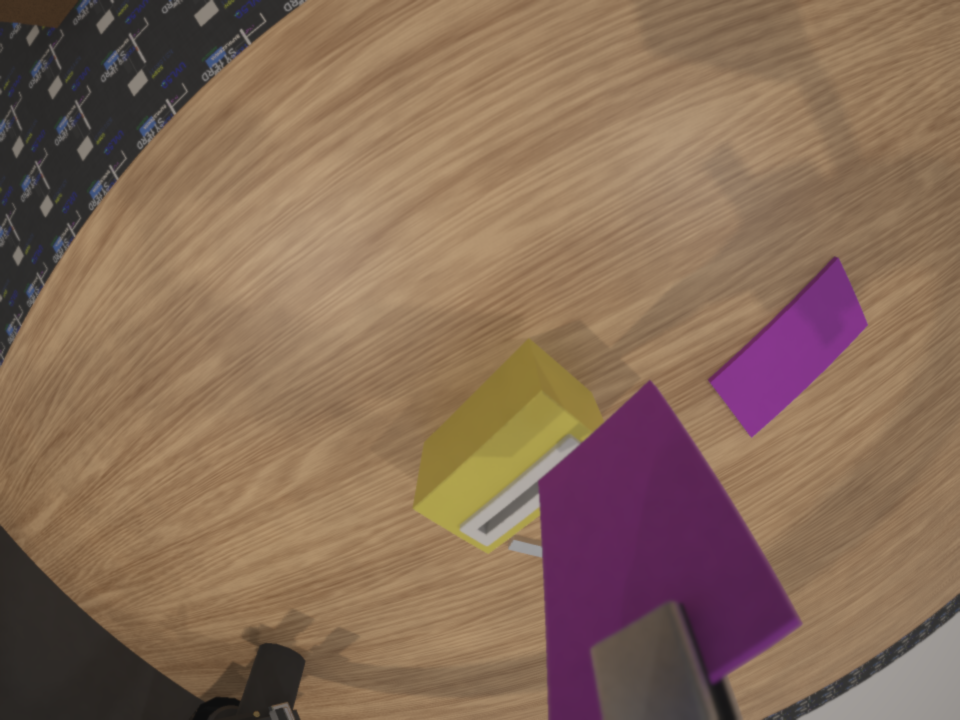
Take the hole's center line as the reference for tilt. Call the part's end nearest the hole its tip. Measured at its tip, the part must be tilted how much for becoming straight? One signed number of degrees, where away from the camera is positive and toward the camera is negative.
-6.3°
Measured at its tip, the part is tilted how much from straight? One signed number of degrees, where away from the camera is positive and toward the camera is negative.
+6.3°
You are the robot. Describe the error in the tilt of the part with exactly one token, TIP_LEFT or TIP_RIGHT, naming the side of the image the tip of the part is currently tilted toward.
TIP_RIGHT
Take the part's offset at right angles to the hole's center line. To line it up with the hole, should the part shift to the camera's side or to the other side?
the other side
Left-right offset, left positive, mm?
-29.2 mm
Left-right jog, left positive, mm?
29.2 mm
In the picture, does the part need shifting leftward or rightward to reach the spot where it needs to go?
It needs shifting leftward.
